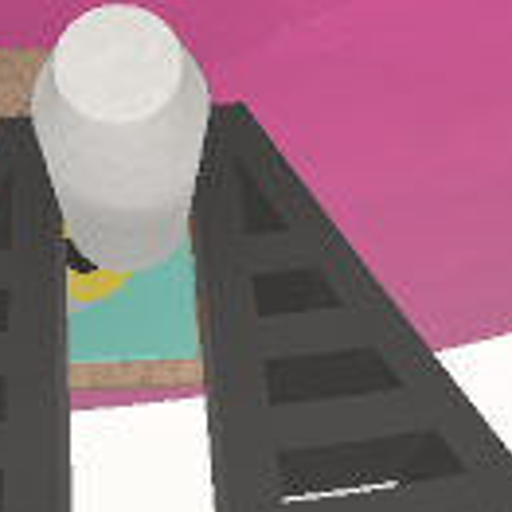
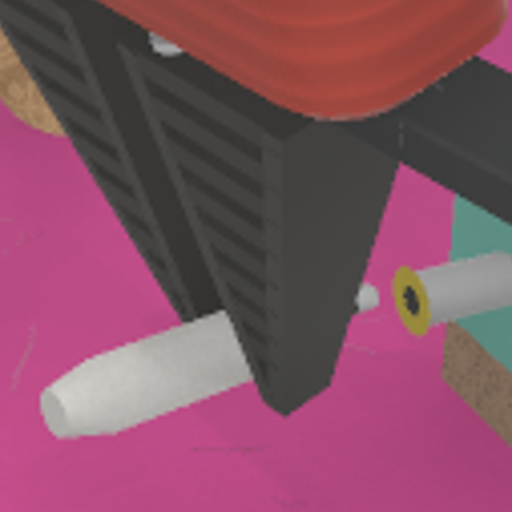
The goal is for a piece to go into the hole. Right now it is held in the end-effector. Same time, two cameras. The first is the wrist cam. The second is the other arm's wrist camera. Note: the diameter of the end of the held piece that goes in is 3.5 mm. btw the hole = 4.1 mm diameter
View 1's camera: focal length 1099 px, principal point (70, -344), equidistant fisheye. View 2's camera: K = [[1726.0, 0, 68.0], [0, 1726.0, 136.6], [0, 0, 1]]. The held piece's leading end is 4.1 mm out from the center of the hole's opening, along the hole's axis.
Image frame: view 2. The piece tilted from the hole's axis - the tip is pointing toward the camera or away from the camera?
away
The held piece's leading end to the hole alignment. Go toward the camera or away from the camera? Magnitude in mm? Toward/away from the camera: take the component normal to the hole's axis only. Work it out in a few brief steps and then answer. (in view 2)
View 2: tip at (372, 294), hole at (411, 301)
View 1: tip at (128, 244), hole at (83, 252)
Let g be the gap along the axis, d the offset away from view 2's camera, and s the offset downward in view 2
s ≈ -2.1 mm
In view 2 it looks 4.9 mm out along the axis: 0.89 g + 0.46 d = 4.9
In view 1 it looks 3.1 mm out along the axis: 0.26 g + 0.94 d + 0.24 s = 3.1
Solving: g = 4.1 mm, d = 2.7 mm
=> toward, 2.7 mm
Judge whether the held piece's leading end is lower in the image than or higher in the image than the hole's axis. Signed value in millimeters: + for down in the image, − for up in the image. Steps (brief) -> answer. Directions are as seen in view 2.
Tip at (372, 294), hole at (411, 301)
Gap along the axis ≈ 4.1 mm
Pushed straight in, it lands at (398, 288)
Its miss has a component of 15.7 px up in the image
Scale that way ≈ 7.36 px/mm
Offset = 15.7 / 7.36 = 2.1 mm
=> -2.1
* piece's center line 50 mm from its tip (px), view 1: (118, 73)
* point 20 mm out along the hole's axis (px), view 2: (279, 333)
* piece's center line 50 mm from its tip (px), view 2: (64, 409)
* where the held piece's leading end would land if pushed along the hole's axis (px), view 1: (120, 252)
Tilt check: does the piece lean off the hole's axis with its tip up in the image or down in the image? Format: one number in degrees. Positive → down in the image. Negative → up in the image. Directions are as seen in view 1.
-2
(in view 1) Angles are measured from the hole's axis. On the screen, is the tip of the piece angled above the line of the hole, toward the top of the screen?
Yes
